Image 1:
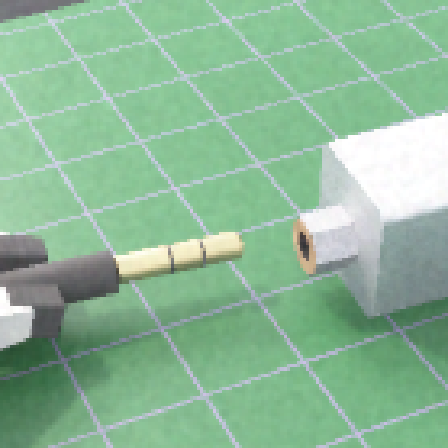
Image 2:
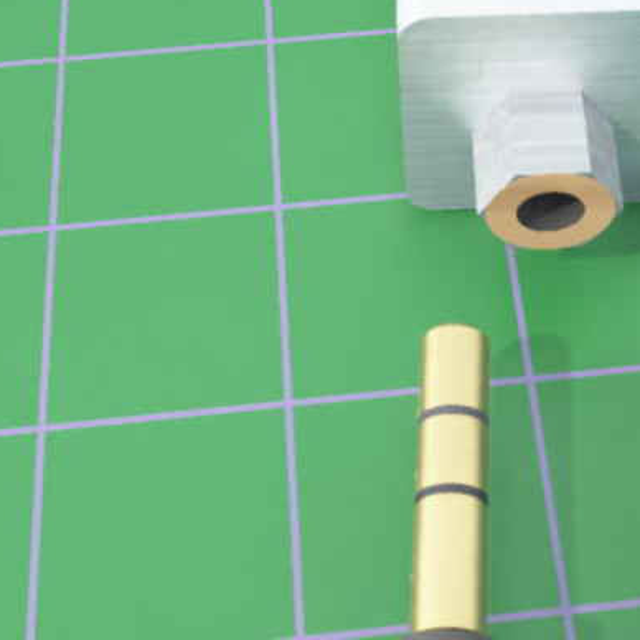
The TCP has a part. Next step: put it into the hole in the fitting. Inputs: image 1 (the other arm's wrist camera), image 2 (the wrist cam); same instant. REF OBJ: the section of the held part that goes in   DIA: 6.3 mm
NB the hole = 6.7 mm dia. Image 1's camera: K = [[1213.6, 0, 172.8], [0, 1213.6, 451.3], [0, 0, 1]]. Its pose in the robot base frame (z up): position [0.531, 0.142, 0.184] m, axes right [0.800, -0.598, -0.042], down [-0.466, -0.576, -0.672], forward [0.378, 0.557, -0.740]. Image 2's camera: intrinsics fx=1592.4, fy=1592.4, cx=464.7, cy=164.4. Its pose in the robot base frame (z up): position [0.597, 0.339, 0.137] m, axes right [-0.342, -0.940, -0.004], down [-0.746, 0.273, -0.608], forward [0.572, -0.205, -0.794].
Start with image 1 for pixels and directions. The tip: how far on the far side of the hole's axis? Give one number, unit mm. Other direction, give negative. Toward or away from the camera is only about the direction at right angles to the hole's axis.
9.2
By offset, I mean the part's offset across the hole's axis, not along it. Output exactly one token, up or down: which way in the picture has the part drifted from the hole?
up
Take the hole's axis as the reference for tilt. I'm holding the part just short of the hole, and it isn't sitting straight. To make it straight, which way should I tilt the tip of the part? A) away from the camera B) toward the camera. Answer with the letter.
A
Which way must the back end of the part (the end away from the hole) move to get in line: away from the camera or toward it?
Toward it
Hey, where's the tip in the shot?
(240, 244)
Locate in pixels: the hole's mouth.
(304, 246)
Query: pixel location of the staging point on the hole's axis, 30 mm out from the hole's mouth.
(177, 279)
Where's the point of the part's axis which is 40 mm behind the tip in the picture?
(69, 280)
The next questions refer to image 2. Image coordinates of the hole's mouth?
(550, 211)
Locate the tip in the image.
(455, 334)
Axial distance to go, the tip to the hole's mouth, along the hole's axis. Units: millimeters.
11.5 mm
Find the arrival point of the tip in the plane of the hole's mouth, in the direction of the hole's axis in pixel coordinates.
(450, 233)
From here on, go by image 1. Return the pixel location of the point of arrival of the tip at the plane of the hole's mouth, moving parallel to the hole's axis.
(287, 232)
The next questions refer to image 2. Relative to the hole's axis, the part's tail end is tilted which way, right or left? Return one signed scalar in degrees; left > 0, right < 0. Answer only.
4
